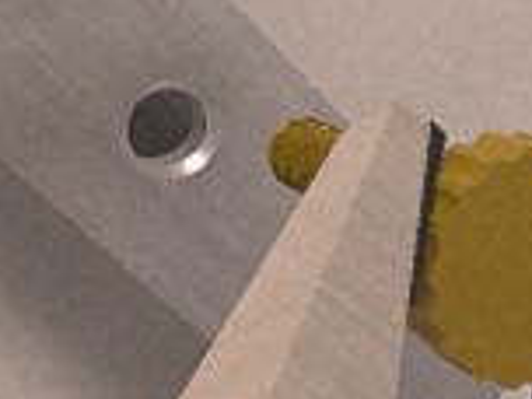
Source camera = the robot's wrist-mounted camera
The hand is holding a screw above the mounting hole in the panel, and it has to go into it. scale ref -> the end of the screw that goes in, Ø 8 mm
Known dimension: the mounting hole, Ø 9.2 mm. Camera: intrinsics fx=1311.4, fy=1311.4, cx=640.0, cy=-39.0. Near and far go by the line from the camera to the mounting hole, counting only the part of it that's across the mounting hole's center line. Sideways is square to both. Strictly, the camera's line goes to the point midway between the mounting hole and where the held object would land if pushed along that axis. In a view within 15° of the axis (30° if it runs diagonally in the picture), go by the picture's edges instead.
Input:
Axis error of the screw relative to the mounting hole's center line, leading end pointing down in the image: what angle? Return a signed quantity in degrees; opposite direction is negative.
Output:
0.0
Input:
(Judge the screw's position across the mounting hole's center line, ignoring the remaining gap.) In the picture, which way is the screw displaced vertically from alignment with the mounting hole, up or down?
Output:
Up
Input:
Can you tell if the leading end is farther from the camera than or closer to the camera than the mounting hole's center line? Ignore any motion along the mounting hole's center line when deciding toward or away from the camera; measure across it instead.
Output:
Farther
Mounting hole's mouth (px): (170, 129)
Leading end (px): (300, 151)
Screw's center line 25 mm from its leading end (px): (393, 196)
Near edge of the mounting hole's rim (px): (136, 111)
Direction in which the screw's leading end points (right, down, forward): [-0.57, -0.05, 0.82]
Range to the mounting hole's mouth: 16.5 cm
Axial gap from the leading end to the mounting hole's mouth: 17.2 mm
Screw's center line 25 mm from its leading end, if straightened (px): (393, 196)
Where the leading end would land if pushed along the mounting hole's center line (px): (249, 126)
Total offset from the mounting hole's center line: 9.4 mm
